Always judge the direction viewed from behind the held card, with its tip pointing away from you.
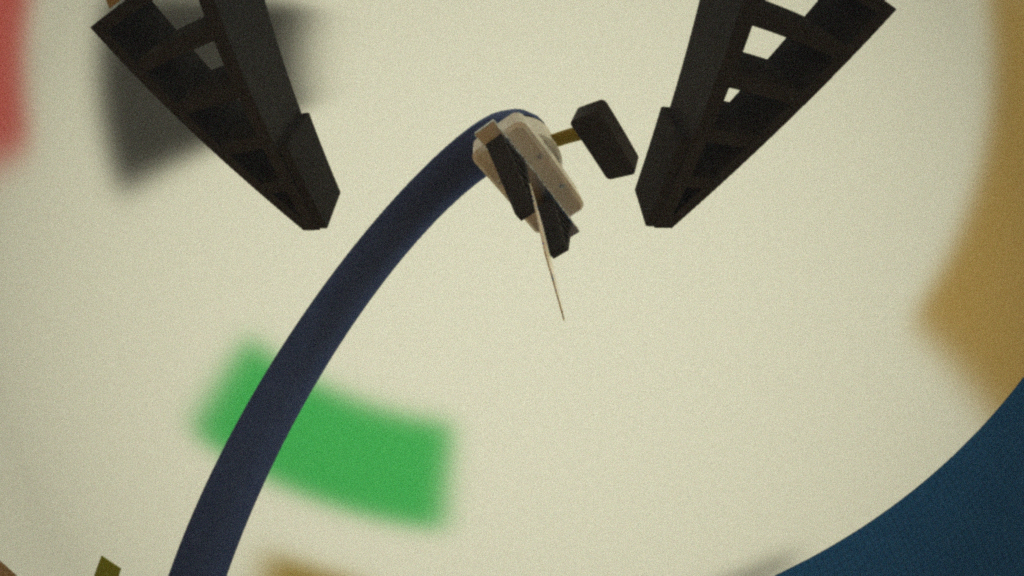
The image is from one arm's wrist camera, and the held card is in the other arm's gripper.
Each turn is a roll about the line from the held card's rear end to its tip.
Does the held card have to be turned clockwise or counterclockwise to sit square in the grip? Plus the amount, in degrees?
Clockwise, 20°
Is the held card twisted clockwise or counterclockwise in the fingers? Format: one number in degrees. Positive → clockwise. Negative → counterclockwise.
-20
